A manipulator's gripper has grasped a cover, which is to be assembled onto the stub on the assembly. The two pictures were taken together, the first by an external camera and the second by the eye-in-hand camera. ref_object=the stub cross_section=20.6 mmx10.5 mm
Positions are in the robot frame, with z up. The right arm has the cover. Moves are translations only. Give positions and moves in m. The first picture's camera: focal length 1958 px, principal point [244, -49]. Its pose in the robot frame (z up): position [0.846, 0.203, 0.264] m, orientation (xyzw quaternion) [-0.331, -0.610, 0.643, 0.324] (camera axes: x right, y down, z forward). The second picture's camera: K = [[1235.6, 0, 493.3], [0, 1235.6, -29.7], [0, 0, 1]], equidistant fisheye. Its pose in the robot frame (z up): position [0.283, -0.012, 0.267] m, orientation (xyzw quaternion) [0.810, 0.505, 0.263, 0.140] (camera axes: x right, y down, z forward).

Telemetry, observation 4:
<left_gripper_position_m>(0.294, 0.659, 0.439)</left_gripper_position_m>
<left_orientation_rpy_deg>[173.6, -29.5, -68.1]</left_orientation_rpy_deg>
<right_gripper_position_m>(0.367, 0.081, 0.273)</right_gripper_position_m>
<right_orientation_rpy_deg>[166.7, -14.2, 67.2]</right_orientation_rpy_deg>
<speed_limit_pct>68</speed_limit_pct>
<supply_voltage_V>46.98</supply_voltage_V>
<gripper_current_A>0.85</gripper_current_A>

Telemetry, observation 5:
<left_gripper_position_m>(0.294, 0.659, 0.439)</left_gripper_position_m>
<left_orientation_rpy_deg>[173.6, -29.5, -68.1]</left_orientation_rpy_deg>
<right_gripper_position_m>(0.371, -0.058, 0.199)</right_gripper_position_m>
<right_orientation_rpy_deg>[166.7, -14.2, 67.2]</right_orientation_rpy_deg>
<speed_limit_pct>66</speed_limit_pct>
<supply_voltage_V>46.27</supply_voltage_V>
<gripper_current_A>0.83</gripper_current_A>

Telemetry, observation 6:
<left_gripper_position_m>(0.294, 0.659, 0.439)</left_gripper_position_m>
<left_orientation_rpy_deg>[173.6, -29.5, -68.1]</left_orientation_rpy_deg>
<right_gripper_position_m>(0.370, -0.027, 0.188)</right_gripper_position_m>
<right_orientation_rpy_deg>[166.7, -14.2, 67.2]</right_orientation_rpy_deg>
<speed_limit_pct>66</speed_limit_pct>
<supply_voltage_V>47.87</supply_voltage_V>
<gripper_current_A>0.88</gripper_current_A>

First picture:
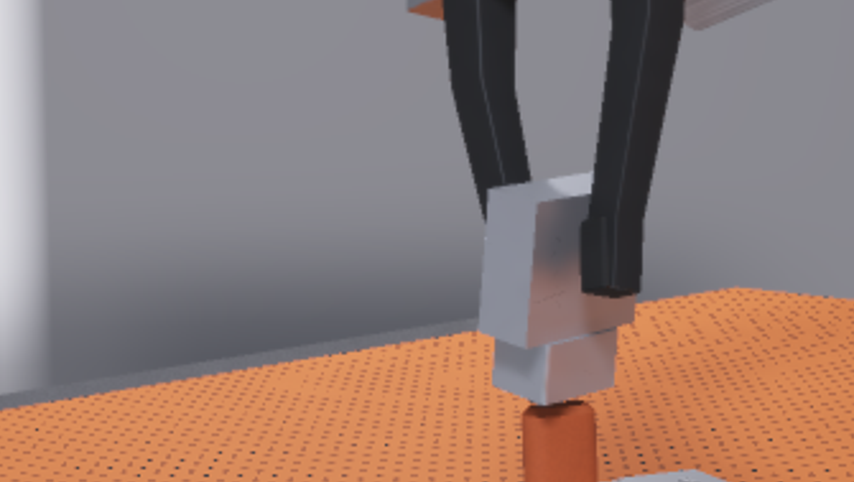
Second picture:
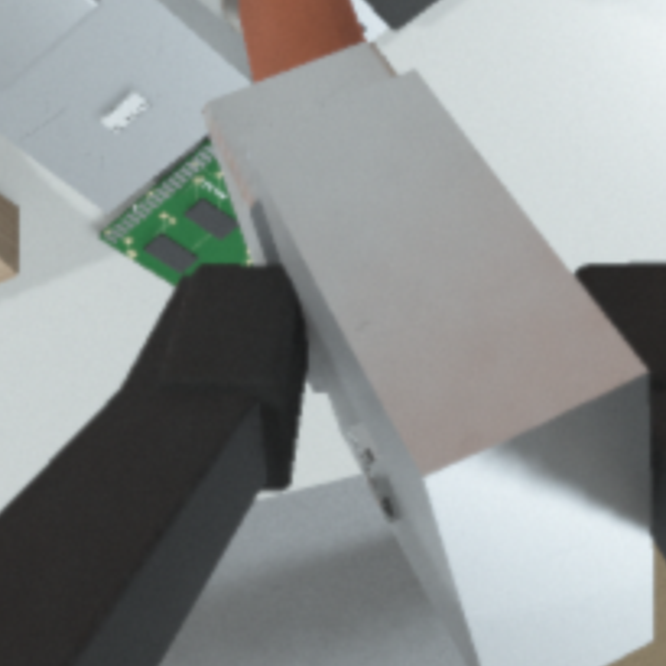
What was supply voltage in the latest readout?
47.87 V
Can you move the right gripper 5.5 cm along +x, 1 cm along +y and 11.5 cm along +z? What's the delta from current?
(0.055, 0.010, 0.115)
